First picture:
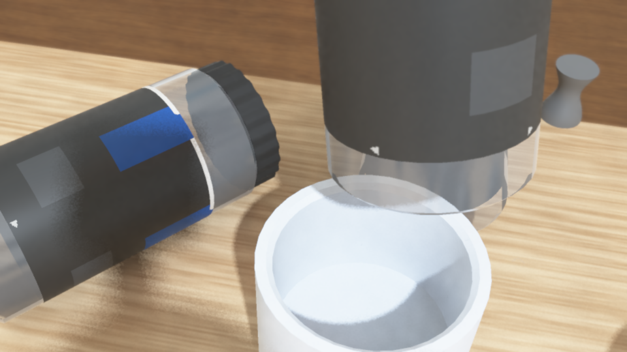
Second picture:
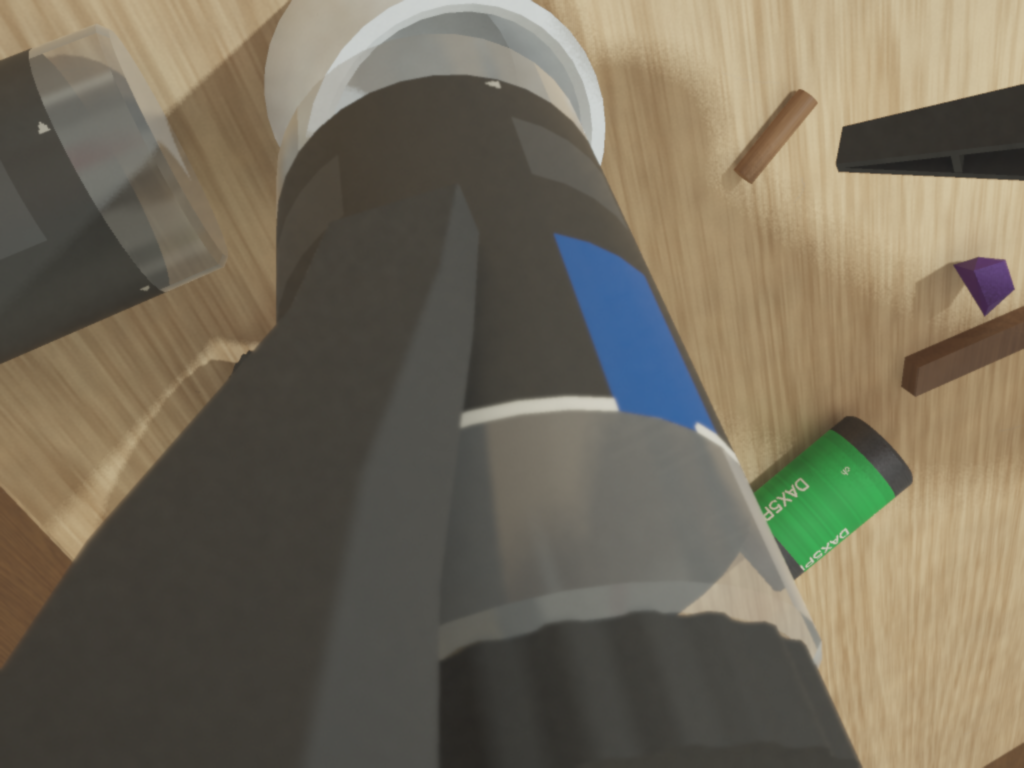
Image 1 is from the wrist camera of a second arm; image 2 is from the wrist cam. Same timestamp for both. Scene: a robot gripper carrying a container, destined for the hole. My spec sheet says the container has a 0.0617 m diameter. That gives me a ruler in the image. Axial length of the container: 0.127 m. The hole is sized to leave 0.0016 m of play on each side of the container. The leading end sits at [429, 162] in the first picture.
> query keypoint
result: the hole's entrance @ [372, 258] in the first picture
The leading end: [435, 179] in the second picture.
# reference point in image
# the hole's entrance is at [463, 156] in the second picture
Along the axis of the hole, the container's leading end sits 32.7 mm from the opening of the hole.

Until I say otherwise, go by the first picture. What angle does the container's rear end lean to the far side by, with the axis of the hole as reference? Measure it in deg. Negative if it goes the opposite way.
14

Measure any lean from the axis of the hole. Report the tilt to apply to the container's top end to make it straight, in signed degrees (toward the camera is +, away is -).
+14°

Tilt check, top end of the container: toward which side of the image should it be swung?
Right

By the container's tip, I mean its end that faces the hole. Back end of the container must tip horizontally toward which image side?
Right

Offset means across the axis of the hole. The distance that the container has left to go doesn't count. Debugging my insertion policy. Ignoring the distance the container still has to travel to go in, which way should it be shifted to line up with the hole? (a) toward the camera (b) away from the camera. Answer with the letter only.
a

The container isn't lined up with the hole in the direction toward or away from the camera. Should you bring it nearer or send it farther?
Nearer
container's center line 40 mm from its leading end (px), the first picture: [430, 34]
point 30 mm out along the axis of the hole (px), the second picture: [509, 200]
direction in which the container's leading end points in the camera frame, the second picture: [-0.18, -0.71, 0.68]
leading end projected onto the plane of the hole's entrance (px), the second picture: [392, 132]
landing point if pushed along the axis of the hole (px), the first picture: [414, 231]
